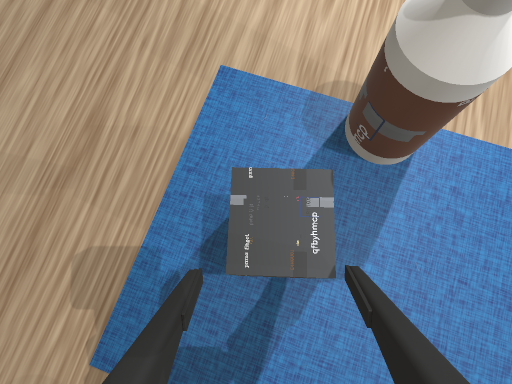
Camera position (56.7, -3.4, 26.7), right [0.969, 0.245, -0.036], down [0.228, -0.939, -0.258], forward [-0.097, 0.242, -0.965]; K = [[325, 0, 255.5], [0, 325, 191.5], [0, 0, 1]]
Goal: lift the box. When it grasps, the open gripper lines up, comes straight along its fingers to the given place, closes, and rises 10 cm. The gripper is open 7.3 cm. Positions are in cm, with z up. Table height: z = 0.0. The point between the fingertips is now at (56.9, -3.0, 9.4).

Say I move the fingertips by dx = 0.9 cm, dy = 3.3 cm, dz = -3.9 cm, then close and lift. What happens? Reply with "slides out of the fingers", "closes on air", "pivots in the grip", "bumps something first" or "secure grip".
bumps something first

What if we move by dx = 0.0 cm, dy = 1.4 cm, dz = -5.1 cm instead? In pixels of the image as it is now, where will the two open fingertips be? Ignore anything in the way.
(223, 255) and (330, 253)

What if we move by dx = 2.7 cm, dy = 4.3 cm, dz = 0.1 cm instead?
(272, 206) and (409, 203)

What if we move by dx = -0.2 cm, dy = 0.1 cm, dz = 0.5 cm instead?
(198, 272) and (343, 269)

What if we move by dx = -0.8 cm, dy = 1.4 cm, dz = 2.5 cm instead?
(184, 239) and (345, 235)

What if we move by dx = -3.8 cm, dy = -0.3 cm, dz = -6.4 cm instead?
(167, 266) and (269, 264)

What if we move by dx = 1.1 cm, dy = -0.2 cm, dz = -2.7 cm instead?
(228, 283) and (352, 280)

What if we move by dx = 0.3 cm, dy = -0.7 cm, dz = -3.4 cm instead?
(215, 288) and (335, 285)

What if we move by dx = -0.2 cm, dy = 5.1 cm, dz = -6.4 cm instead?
(235, 206) and (334, 204)
